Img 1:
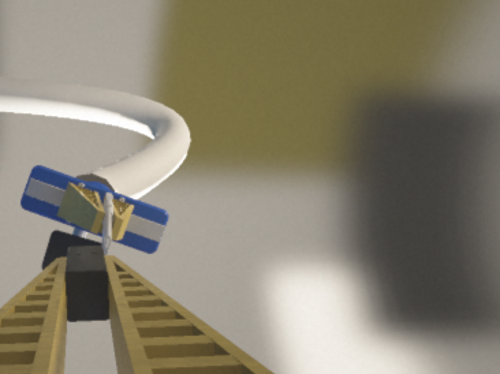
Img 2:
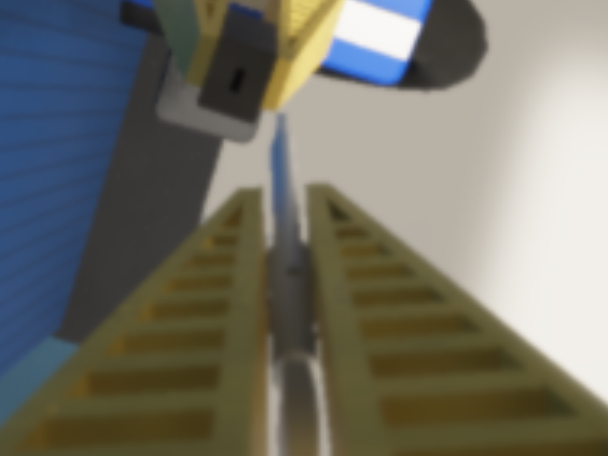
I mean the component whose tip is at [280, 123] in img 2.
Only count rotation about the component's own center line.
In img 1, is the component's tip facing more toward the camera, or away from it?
Toward
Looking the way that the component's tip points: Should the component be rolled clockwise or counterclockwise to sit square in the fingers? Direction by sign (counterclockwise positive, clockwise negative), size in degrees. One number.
9
